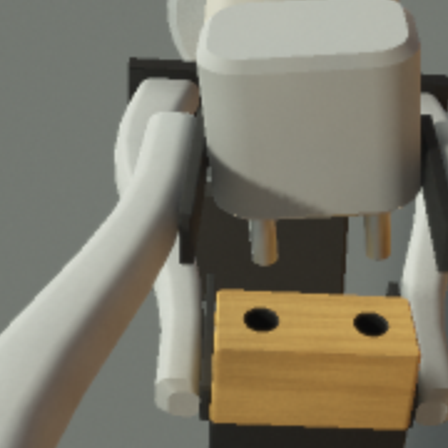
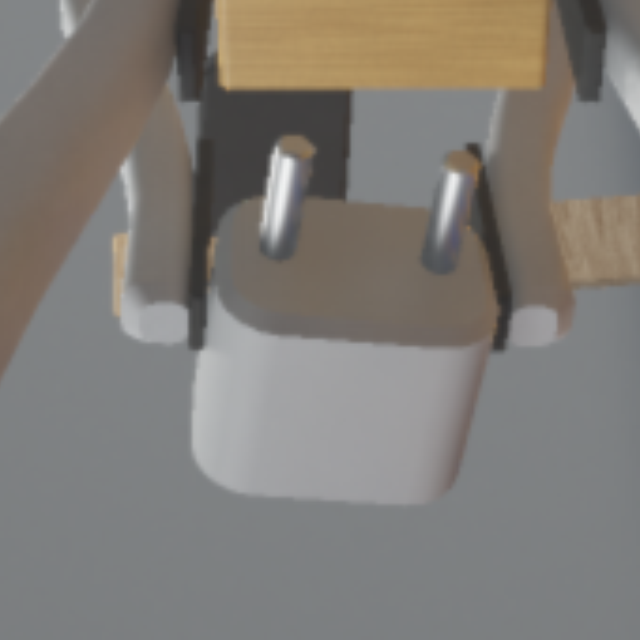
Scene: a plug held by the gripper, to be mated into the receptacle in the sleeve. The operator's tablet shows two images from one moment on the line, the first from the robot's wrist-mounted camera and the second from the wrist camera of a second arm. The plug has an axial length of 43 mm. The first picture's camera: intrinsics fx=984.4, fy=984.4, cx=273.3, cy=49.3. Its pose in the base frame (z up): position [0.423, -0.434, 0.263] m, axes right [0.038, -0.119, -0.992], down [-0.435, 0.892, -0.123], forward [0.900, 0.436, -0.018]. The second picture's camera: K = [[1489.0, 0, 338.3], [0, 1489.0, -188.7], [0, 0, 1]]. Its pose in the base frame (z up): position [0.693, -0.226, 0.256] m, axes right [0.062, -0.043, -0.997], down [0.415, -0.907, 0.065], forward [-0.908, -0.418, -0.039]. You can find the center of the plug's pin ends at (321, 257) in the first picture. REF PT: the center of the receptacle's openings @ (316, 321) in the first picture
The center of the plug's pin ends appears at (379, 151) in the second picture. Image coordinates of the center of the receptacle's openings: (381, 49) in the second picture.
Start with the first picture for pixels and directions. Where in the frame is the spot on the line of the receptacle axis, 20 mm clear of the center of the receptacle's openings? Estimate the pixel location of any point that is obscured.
(327, 226)

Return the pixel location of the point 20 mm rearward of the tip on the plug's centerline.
(315, 156)

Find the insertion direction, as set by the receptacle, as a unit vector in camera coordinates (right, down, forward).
[-0.08, 0.90, 0.44]

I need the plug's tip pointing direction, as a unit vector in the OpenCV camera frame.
[0.07, 0.89, 0.44]

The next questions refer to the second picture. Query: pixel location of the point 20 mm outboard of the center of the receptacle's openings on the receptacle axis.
(379, 195)

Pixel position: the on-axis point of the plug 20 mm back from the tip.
(351, 288)

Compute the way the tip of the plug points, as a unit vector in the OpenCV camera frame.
[0.15, -0.90, -0.41]

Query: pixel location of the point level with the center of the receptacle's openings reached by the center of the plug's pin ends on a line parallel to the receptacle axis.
(380, 60)

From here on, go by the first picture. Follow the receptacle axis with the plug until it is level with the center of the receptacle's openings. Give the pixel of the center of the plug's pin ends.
(314, 313)

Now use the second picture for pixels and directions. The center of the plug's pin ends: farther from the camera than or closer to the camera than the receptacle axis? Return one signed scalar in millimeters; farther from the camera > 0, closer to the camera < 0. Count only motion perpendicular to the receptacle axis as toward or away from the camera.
-2.1

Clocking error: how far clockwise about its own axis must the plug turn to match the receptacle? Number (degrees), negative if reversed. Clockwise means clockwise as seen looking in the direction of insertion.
-3

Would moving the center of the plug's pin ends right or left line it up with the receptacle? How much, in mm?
0.1 mm right

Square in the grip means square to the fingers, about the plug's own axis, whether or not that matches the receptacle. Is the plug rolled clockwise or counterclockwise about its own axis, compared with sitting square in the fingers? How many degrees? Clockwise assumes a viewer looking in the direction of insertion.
0°

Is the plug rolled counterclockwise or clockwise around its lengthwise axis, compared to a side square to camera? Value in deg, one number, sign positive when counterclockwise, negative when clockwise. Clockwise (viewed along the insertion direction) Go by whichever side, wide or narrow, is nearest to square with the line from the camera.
-11

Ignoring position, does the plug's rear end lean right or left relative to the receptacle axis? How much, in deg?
9° left
